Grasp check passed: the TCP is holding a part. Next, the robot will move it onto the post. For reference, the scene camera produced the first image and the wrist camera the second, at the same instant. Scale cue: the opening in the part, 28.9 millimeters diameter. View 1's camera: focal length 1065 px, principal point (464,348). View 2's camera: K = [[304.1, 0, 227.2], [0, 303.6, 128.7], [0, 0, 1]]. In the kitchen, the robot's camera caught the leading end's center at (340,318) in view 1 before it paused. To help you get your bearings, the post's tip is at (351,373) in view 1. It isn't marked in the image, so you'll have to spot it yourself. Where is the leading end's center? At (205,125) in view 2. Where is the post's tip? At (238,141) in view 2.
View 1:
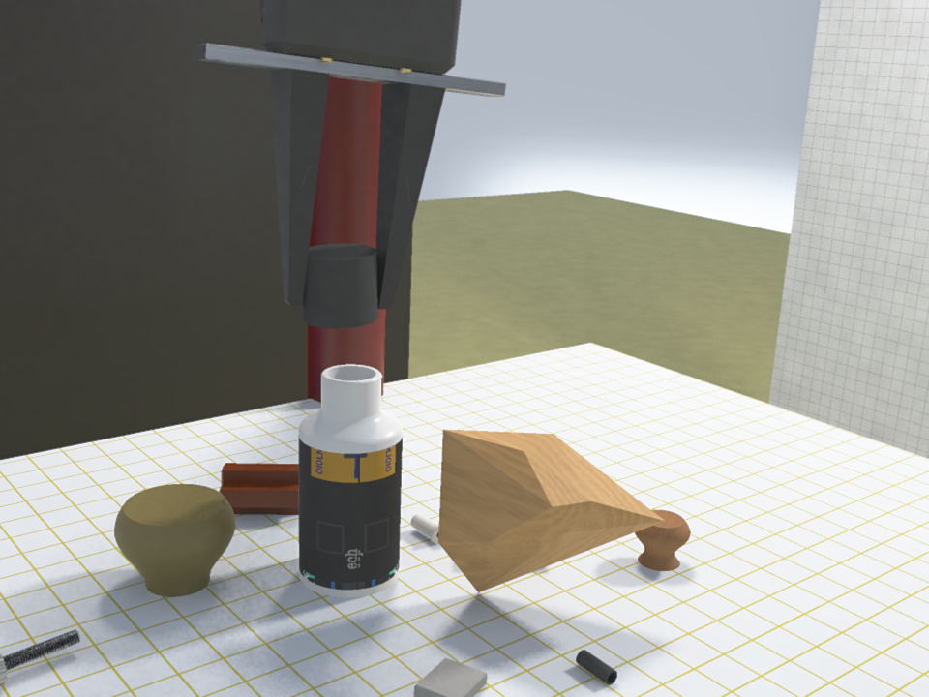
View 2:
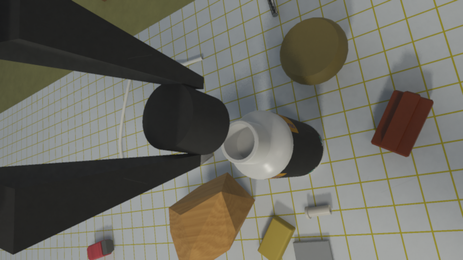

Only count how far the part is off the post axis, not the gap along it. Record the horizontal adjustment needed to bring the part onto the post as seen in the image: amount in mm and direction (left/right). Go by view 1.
5.1 mm right
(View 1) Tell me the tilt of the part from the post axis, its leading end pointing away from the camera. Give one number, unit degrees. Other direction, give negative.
1
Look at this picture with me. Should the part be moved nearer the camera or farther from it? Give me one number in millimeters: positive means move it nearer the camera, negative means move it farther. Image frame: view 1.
-7.2 mm
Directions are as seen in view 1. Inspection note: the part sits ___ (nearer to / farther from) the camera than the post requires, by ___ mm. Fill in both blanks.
Nearer to, 7.2 mm
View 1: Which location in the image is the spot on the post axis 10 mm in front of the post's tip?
(351,352)
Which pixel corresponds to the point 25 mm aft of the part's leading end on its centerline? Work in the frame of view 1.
(338,262)
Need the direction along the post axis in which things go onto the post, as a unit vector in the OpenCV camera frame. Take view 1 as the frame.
[-0.04, 0.96, 0.28]
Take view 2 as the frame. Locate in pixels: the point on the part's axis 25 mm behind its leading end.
(173,117)
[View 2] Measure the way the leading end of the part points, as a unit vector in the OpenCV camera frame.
[0.55, 0.15, 0.82]
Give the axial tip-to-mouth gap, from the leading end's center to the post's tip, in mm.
27.7 mm
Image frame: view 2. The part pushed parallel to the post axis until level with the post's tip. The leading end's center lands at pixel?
(232,130)
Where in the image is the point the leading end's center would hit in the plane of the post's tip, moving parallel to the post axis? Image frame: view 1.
(340,378)
